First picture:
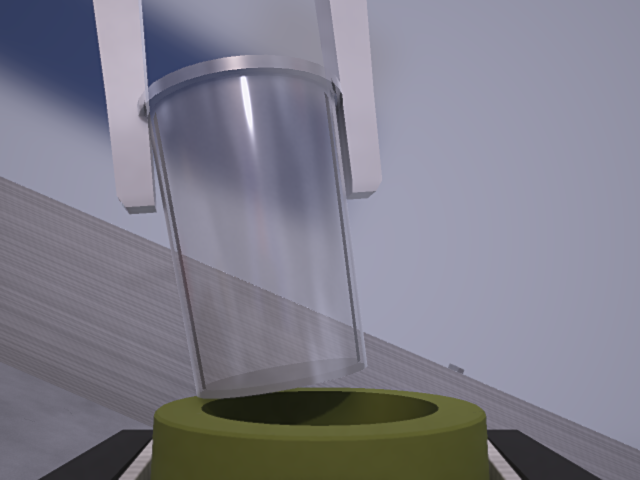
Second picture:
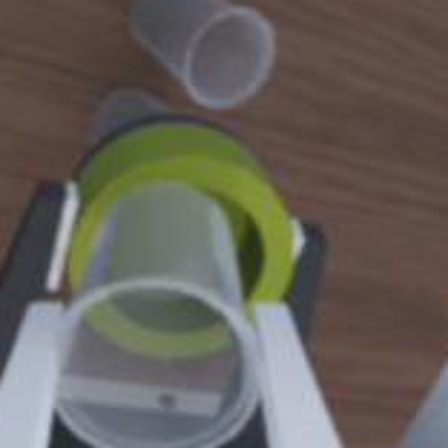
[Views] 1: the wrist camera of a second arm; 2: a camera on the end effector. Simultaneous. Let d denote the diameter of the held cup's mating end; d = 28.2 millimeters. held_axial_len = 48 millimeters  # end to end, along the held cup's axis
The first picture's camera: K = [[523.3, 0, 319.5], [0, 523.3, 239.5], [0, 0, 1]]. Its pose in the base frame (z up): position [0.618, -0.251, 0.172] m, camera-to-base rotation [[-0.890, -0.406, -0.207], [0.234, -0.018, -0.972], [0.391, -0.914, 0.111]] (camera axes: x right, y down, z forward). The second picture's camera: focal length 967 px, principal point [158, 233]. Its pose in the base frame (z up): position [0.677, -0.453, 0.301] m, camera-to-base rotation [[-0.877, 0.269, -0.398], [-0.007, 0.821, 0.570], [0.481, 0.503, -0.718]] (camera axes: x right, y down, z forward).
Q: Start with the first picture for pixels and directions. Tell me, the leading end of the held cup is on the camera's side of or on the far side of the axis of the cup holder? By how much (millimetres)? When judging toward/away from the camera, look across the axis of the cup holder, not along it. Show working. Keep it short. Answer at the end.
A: The first picture: leading end at [283, 378], cup holder at [320, 404]
The second picture: leading end at [163, 243], cup holder at [183, 263]
Let g be the gap along the axis, d the offset away from the first picture's camera, and s the offset to the right in the first picture
s ≈ -5.8 mm
In the first picture it looks 4.1 mm out along the axis: 0.99 g + 0.14 d = 4.1
In the second picture it looks -5.1 mm out along the axis: 0.49 g - 0.78 d + 0.39 s = -5.1
Solving: g = 3.3 mm, d = 5.7 mm
Final answer: 5.7 mm to the far side
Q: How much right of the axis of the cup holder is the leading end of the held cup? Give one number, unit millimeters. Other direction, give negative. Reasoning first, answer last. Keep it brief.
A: Leading end at [283, 378], cup holder at [320, 404]
Gap along the axis ≈ 3.3 mm
Pushed straight in, it lands at [283, 399]
Its miss has a component of 36.7 px left
Scale that way ≈ 6.28 px/mm
Offset = 36.7 / 6.28 = 5.8 mm
Final answer: -5.8
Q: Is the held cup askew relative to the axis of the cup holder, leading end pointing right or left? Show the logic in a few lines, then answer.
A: Leading end at [283, 378]
30 mm back along its center line: [256, 203]
If it were straight, that would be at [285, 202]
The difference has a component of 28.3 px left
At about 5.76 px/mm, that's 28.3 / 5.76 = 4.9 mm
Its tail end leans asin(4.9 / 30) = 9° that way, so its leading end points right
Final answer: Right
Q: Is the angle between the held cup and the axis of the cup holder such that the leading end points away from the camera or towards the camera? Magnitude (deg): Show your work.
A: If it were straight, the held cup would be seen about 85° from end-on
It's seen about 84° from end-on
Its tail end leans 85 - 84 = 1° towards the camera, so its leading end points away from the camera
Final answer: 1° away
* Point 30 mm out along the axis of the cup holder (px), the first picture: [320, 214]
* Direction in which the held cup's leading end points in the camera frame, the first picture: [0.16, 0.98, -0.13]
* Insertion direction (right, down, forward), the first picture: [0.00, 0.99, -0.17]
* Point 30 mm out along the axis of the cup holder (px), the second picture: [206, 338]
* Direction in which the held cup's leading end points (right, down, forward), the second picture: [0.04, -0.44, 0.90]
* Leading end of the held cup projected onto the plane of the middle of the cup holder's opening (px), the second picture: [161, 236]
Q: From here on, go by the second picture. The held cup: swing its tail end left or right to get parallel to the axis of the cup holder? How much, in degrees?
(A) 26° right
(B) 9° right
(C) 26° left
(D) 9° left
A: B
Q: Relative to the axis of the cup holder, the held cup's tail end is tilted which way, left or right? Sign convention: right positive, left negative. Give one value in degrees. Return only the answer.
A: -9
